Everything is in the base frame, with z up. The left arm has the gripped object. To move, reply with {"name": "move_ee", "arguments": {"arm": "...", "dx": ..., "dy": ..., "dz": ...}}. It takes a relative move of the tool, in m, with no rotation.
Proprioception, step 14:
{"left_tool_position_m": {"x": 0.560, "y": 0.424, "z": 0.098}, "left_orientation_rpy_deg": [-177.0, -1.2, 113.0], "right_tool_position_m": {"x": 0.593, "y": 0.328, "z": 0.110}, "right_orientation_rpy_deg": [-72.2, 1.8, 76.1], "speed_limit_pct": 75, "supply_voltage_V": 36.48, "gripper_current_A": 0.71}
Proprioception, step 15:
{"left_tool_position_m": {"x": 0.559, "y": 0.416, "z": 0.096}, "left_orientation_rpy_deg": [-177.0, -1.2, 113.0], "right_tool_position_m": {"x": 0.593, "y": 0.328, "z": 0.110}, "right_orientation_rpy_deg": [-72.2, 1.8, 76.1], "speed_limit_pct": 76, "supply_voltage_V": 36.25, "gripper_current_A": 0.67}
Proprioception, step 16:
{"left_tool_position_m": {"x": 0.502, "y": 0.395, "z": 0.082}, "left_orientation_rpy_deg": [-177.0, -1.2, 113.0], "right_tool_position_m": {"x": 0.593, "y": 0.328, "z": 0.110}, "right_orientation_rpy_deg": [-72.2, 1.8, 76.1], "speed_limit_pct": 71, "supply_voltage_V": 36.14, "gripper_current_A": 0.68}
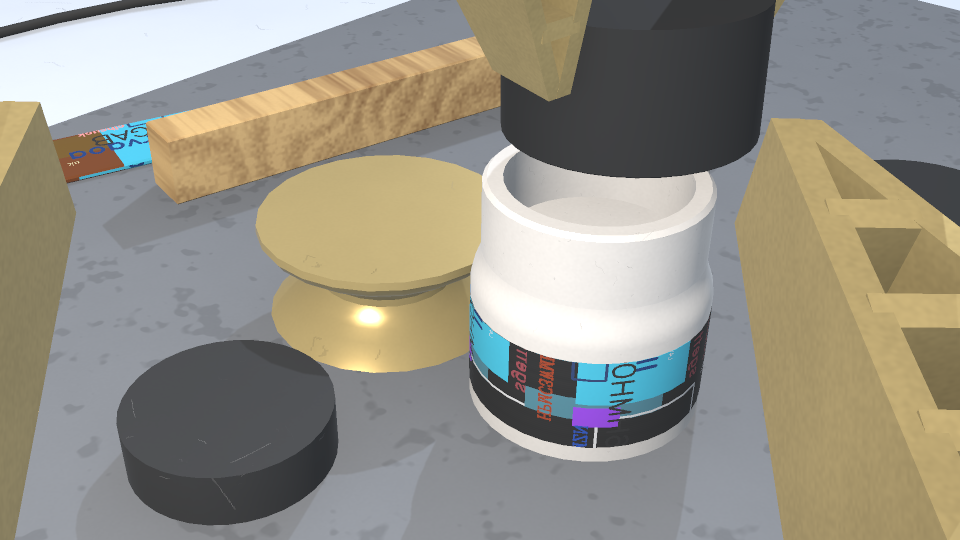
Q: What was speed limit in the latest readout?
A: 71%
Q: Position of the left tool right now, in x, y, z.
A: {"x": 0.502, "y": 0.395, "z": 0.082}
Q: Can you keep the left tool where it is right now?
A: {"name": "move_ee", "arguments": {"arm": "left", "dx": 0.000, "dy": 0.000, "dz": 0.000}}
